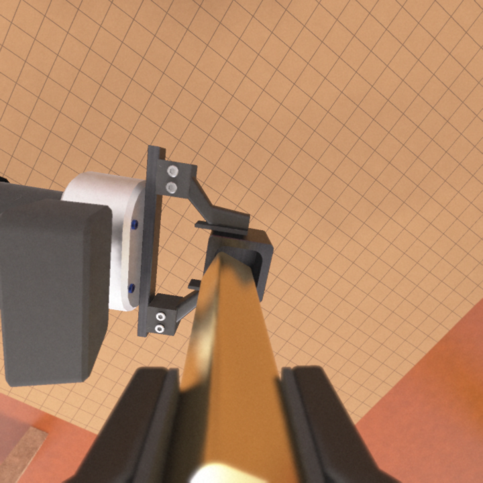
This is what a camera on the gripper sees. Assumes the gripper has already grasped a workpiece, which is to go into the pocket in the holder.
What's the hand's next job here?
Roll the workpiece 22 degrees counterclockwise, as seen from its back end. Move the workpiece 5 mm right. Then guide it straight in.
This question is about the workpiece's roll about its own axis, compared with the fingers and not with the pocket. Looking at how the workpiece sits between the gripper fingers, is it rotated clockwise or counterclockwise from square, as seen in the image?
Clockwise
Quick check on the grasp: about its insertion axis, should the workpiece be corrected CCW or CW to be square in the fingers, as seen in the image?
CCW
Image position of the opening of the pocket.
(236, 270)
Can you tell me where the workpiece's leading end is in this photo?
(226, 275)
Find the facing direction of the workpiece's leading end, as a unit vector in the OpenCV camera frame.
[-0.06, -0.27, 0.96]
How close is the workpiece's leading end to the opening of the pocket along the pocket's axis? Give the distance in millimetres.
8 mm
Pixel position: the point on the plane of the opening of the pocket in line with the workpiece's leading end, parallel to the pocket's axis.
(226, 268)
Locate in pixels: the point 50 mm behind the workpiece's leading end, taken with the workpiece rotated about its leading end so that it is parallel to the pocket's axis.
(222, 343)
